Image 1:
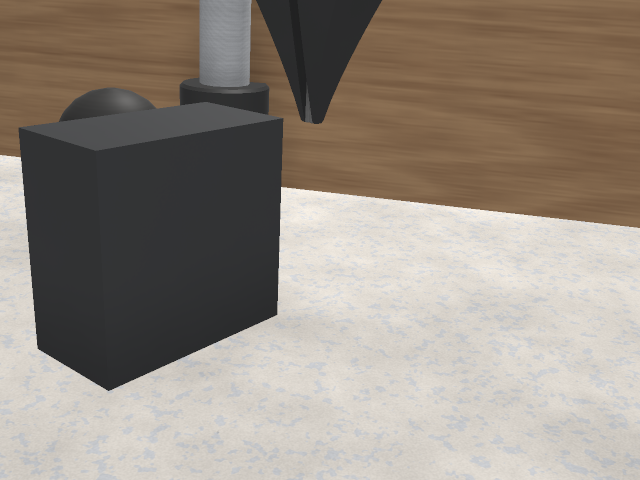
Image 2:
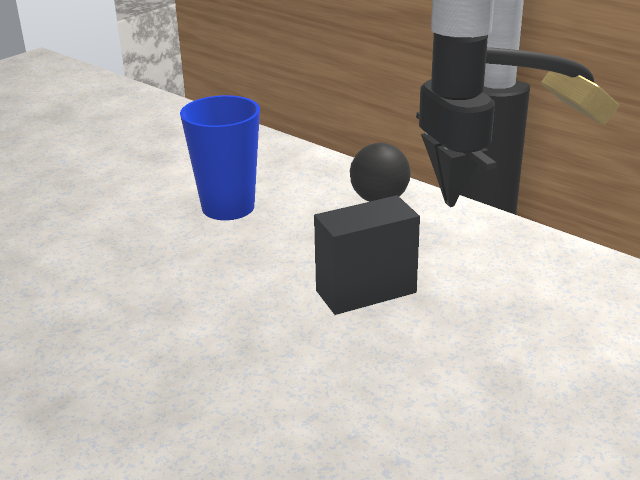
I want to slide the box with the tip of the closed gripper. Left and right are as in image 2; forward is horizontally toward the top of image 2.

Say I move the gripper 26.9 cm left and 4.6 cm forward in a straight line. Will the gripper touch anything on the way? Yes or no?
Yes
